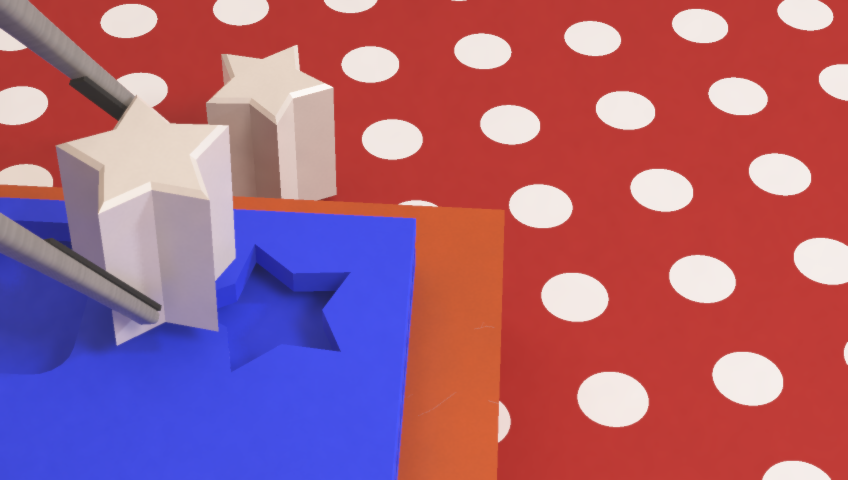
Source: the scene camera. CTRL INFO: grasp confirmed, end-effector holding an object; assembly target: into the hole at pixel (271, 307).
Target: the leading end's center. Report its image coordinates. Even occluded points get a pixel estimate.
(160, 290)
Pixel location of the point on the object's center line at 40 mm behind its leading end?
(147, 165)
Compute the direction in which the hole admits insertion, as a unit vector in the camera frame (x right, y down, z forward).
[-0.02, 0.71, 0.71]
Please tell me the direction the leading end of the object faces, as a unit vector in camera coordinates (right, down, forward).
[-0.05, 0.68, 0.73]
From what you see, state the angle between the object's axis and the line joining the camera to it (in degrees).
41.4°
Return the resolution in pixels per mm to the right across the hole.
4.3
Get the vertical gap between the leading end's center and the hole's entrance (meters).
0.0070 m
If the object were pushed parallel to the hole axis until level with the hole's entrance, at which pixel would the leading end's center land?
(163, 311)
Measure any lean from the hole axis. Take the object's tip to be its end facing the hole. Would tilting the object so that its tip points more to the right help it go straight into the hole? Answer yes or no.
yes
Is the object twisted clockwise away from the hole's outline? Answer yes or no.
Yes
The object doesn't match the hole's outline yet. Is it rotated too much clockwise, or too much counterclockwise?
It's rotated too much clockwise.
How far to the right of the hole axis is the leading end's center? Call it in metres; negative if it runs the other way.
-0.0250
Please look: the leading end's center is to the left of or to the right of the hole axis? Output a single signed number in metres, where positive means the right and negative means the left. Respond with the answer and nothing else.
-0.0250
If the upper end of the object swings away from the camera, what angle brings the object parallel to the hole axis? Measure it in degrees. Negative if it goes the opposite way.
2.5
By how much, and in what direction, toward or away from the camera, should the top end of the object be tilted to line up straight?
2.5° away from the camera
